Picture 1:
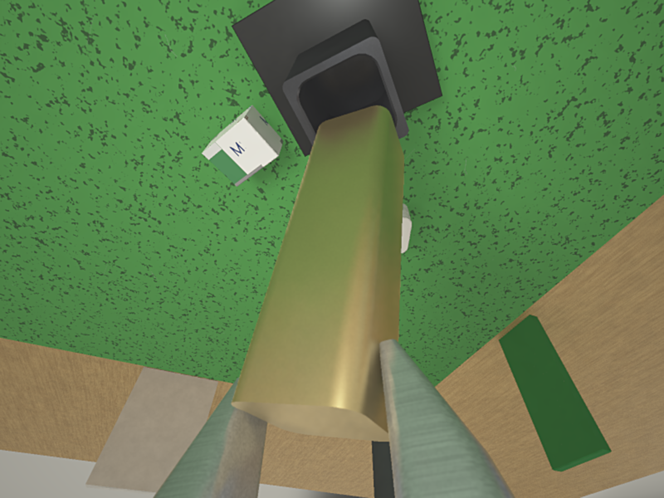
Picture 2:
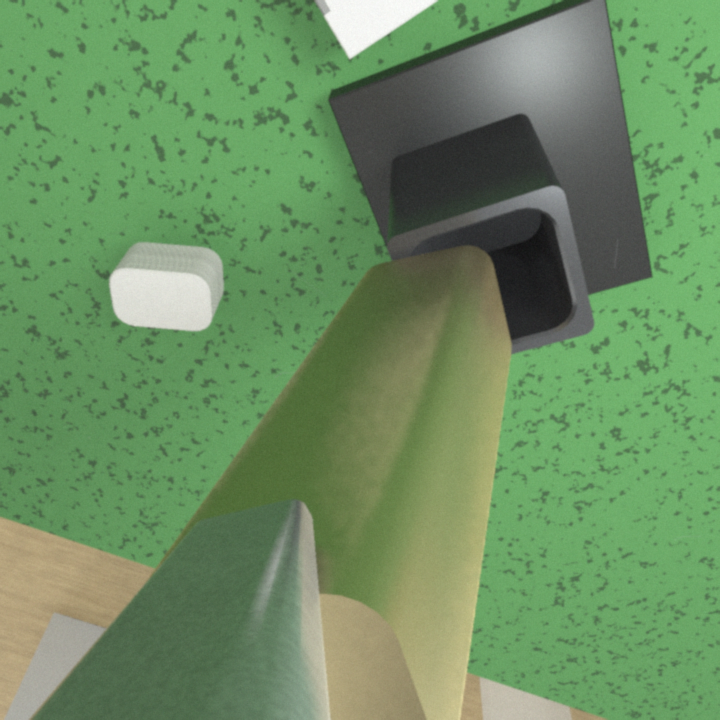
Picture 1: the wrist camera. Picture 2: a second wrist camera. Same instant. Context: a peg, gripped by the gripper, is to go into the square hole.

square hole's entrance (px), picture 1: (347,110)
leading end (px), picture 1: (361,146)
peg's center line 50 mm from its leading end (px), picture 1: (350,214)
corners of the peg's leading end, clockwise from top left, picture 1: (313,124), (386,101), (407,166), (342,181)
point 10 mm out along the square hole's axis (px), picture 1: (348,117)
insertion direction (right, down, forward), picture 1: [0.01, -0.64, 0.77]
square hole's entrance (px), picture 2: (493,287)
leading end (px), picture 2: (436,316)
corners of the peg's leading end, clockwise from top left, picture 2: (356,268), (487,240), (516,364), (392,383)
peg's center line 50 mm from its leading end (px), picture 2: (403,400)
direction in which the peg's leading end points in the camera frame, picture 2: [0.25, -0.43, 0.86]
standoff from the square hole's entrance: 7.0 mm
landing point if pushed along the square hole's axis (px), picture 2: (435,304)
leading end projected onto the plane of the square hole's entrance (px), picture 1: (361,140)
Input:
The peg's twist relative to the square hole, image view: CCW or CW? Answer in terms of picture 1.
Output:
CW
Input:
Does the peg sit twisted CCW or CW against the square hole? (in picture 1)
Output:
It sits twisted 2.6° CW.
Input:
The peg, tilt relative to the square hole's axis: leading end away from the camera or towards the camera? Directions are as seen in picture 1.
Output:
towards
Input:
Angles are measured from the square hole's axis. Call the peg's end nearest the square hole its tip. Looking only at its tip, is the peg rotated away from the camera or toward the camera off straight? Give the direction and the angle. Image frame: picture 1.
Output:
Toward the camera, 11.1°
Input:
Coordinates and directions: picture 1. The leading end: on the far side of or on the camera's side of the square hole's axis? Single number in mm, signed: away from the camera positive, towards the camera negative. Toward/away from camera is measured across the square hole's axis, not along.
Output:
+16.8
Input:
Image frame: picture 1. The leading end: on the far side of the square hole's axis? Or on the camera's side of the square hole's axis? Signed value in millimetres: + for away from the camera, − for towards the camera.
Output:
+16.8
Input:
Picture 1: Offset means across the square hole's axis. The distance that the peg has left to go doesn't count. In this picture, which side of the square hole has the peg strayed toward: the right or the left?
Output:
It has strayed toward the right.
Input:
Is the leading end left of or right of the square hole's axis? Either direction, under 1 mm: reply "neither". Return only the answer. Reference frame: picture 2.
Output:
left
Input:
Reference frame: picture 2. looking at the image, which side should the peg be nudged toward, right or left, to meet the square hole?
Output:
right
